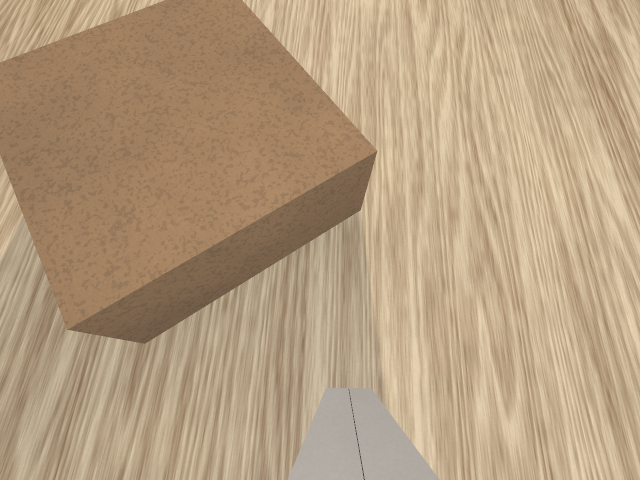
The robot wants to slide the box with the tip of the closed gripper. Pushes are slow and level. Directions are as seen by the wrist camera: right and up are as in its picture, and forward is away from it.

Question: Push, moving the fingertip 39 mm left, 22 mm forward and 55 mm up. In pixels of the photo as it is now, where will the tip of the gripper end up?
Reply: (235, 224)

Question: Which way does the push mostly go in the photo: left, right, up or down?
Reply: up

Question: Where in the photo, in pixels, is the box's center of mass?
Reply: (186, 149)

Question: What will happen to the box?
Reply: It slides along with almost no turn.

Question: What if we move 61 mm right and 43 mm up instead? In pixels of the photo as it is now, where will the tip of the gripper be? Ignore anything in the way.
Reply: (550, 259)

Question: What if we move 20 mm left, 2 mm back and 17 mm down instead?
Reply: (281, 463)

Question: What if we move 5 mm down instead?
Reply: (347, 418)

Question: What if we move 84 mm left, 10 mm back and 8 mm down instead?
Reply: (39, 449)
